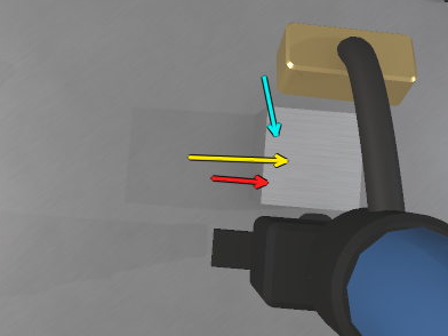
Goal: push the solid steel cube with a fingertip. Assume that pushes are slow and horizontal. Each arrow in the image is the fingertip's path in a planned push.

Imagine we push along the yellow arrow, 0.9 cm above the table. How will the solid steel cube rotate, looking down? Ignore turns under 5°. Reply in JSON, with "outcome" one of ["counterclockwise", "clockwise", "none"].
{"outcome": "none"}
